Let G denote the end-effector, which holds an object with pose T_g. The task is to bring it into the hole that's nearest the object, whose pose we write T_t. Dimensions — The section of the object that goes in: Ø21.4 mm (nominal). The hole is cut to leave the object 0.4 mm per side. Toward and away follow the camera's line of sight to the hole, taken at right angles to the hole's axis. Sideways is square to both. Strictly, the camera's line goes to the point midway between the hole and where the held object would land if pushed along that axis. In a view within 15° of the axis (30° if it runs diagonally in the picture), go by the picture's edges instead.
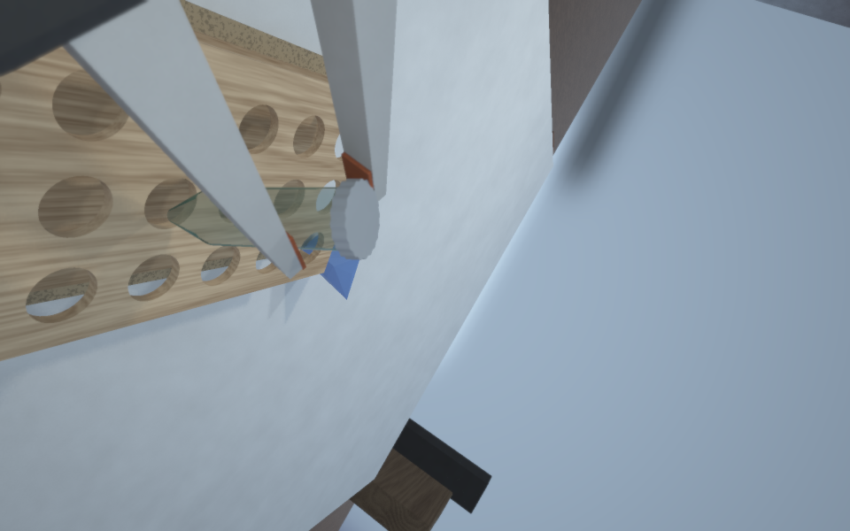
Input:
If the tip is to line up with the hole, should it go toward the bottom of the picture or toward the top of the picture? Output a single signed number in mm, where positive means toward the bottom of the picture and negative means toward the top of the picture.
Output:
-3.5

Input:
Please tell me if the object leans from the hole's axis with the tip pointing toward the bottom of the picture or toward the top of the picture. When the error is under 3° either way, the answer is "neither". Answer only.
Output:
Down

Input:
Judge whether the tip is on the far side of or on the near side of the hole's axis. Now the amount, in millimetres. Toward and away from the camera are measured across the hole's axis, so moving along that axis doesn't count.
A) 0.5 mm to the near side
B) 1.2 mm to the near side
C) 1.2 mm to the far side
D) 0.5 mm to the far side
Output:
B
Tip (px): (172, 215)
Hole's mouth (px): (172, 203)
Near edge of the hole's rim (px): (152, 190)
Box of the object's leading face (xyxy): [167, 208, 178, 222]
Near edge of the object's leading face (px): (167, 212)
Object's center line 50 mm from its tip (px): (286, 218)
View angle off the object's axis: 44°
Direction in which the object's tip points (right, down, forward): [-0.95, -0.05, 0.30]
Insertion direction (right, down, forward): [-0.83, -0.47, 0.30]
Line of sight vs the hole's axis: 45°
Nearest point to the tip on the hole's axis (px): (180, 209)
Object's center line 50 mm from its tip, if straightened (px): (267, 279)
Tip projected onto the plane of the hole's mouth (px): (164, 209)
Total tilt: 26°
